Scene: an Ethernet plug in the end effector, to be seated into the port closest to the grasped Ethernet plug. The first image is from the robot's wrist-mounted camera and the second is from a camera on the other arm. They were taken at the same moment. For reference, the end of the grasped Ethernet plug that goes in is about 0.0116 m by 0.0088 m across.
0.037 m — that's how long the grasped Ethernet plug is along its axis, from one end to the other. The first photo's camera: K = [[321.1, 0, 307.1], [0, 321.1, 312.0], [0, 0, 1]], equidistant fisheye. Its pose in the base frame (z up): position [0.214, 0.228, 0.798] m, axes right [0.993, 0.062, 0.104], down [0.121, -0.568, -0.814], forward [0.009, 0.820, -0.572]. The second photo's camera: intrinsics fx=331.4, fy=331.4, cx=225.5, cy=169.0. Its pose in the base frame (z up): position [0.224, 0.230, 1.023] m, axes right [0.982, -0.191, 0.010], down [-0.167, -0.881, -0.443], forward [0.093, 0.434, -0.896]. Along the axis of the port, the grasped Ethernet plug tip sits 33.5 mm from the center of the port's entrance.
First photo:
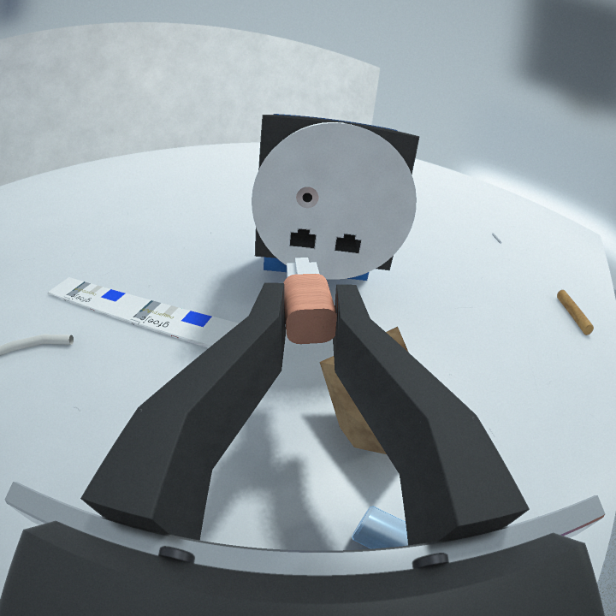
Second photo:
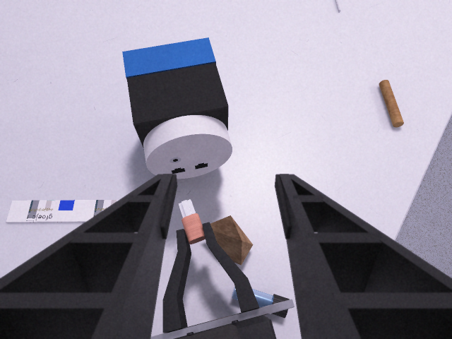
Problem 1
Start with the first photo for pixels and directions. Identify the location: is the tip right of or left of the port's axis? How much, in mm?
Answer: right, 0.5 mm
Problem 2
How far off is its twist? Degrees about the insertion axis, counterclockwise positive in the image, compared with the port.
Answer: +5
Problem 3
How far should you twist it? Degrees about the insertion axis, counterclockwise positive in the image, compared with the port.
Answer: -5
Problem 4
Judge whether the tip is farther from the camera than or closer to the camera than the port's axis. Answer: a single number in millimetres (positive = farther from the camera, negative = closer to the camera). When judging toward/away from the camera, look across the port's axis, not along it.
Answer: -0.9
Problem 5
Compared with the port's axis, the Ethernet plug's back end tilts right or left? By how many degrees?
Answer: right, 7°
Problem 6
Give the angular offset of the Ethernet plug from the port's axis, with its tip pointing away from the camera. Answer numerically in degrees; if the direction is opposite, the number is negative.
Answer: 0
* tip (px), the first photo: x=301, y=269
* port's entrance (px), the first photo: x=302, y=240
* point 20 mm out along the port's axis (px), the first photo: x=301, y=257
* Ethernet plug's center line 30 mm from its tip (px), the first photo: x=309, y=313
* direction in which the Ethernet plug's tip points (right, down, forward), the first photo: [-0.10, -0.58, 0.81]
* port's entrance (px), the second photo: x=178, y=171
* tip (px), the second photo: x=185, y=202
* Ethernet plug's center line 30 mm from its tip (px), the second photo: x=195, y=232
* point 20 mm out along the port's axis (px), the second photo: x=182, y=189
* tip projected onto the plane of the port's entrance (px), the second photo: x=178, y=170
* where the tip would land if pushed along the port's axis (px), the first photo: x=303, y=238
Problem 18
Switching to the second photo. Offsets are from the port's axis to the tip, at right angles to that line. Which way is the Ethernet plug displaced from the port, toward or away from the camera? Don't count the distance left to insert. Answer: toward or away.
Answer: toward
